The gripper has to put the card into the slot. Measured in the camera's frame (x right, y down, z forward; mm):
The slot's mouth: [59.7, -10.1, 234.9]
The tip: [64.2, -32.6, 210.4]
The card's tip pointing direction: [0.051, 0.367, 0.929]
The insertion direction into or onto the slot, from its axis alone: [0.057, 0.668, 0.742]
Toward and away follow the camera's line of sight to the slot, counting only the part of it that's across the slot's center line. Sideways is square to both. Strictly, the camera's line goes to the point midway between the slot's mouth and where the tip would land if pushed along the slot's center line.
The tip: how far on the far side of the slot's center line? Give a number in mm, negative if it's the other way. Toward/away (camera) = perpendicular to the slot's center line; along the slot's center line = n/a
2.3

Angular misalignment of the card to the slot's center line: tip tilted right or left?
left

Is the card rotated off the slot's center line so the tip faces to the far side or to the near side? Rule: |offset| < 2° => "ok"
far side

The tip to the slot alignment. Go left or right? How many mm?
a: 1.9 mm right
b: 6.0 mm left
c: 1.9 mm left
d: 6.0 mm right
b
